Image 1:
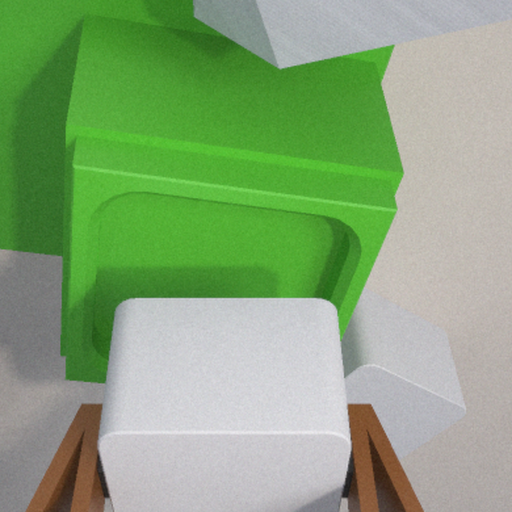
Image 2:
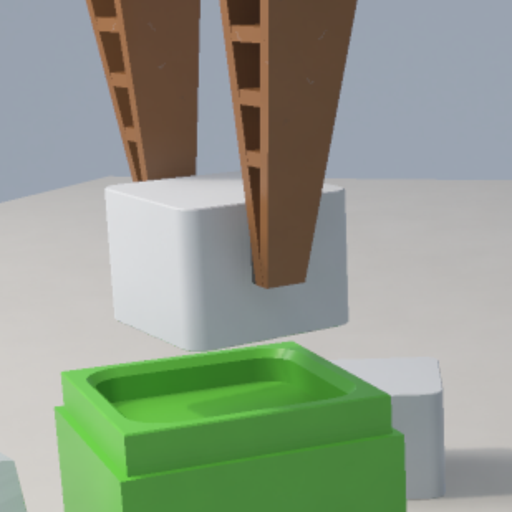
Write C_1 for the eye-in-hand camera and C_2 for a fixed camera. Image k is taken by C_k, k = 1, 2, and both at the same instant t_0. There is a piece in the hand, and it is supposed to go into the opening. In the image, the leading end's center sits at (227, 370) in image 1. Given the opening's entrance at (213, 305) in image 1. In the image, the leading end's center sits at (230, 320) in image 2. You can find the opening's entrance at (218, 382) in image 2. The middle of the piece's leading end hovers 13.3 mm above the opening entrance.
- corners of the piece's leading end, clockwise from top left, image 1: (112, 296), (339, 296), (321, 430), (135, 430)
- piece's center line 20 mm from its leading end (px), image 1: (226, 451)
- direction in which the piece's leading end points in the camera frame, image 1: [0.00, -0.78, 0.62]
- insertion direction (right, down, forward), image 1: [-0.03, -0.79, 0.61]
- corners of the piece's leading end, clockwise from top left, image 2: (108, 317), (262, 291), (356, 323), (193, 354)
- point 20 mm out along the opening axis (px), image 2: (212, 296)
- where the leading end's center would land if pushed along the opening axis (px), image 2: (234, 375)
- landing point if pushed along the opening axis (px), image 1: (225, 322)

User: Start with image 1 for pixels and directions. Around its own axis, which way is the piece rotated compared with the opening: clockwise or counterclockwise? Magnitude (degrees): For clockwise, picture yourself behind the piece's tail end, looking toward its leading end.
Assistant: 11° counterclockwise

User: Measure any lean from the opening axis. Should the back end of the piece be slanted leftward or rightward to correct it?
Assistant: It should be slanted rightward.

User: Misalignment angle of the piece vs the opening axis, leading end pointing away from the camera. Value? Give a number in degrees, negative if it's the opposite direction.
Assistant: 0

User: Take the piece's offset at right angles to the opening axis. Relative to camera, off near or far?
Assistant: Far

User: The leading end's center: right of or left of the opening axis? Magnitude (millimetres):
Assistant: 2.5 mm right

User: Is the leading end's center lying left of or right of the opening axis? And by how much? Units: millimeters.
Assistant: 2.5 mm right

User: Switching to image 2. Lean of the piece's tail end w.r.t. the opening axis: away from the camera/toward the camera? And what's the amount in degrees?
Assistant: 2° toward

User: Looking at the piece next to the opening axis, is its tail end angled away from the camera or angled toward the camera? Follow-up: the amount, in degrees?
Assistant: 2° toward

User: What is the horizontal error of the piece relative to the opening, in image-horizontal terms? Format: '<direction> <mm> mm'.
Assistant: right 3.7 mm

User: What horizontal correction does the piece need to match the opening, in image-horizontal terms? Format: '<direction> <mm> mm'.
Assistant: left 3.7 mm
